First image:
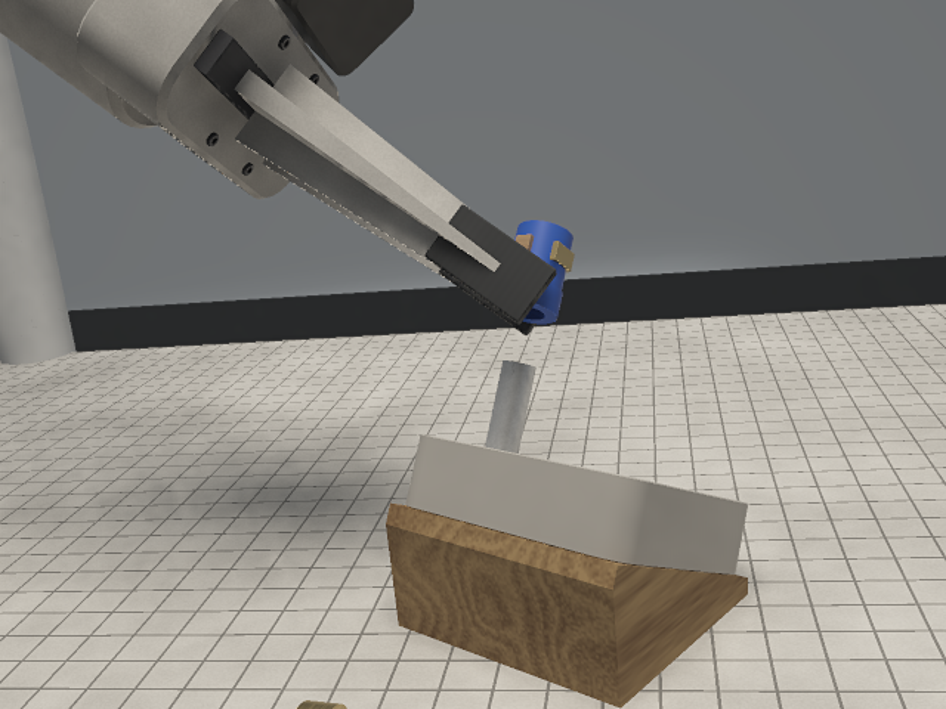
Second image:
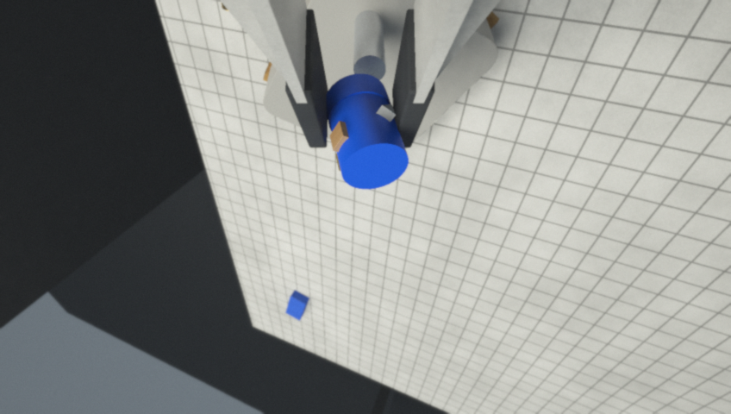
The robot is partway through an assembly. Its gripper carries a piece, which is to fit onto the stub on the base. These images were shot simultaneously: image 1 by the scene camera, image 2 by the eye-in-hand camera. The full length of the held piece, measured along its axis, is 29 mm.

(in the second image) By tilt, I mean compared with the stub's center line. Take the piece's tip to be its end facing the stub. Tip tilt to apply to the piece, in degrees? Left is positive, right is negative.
-11°

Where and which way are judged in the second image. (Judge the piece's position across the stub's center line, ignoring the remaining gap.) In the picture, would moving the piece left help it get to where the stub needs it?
No

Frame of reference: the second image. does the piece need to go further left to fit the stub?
no

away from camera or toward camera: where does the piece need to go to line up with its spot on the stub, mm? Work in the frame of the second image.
away from camera, 0.6 mm
